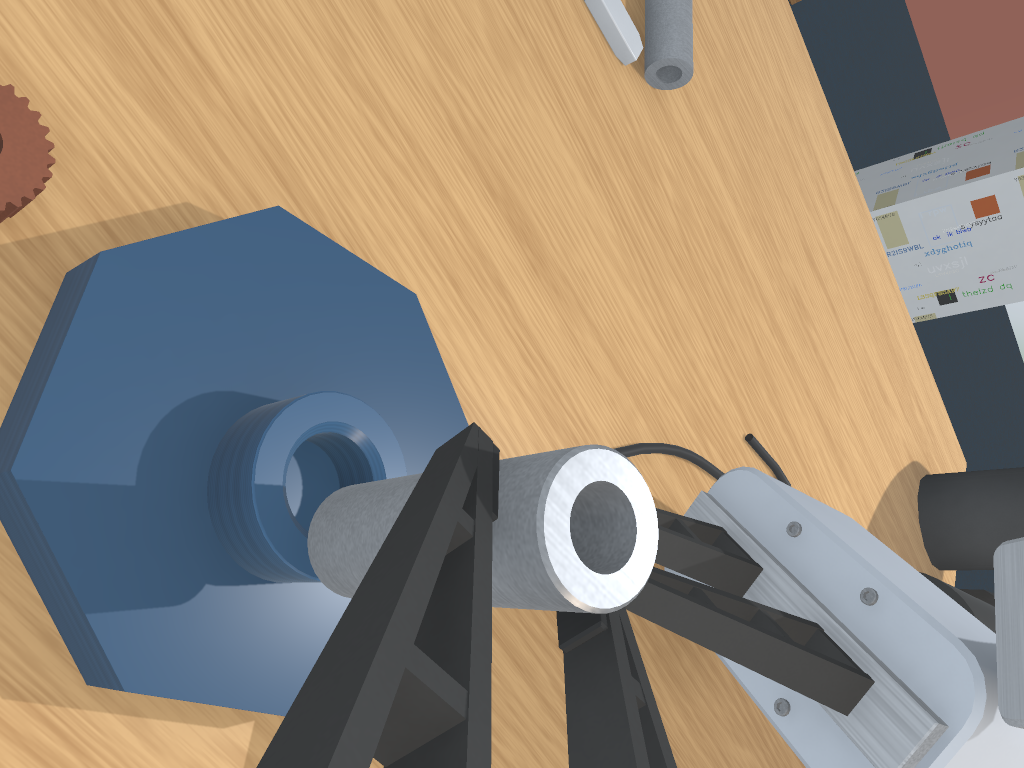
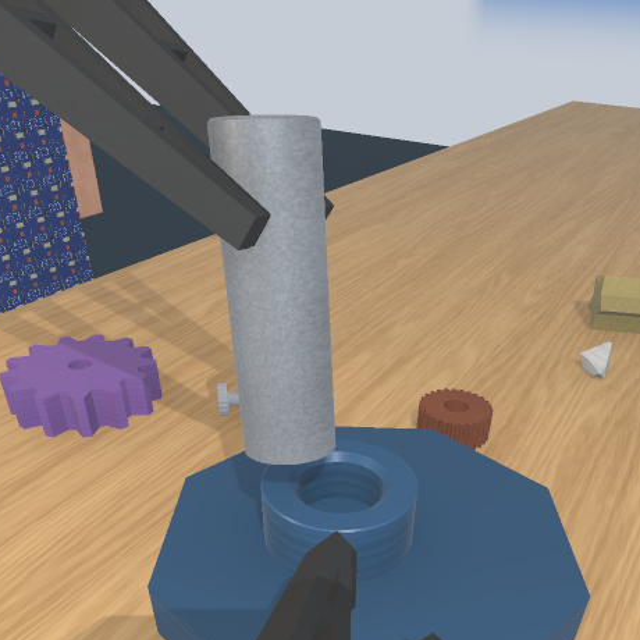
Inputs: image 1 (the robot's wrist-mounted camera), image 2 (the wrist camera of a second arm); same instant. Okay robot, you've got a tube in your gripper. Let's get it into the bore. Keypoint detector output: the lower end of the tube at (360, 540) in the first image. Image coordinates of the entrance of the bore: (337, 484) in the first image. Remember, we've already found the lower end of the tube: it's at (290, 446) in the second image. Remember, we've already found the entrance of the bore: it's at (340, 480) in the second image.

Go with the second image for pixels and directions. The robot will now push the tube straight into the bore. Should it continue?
No. Tilt the tube's back end 3° right and 11° closer to the camera, pivoting on its tip. Move the tube 12.0 mm right. Then slide it straight in.
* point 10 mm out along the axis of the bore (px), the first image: (368, 480)
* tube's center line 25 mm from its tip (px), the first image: (429, 536)
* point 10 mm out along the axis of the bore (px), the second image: (340, 446)
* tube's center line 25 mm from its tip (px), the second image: (282, 341)
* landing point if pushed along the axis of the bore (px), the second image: (291, 481)
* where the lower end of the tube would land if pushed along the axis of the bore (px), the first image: (327, 542)

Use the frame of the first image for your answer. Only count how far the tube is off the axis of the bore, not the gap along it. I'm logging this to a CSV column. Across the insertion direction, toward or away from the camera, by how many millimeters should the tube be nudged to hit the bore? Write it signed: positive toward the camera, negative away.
-3.5

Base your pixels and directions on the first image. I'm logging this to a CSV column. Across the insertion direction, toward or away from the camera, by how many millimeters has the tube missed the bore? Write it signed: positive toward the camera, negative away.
3.5
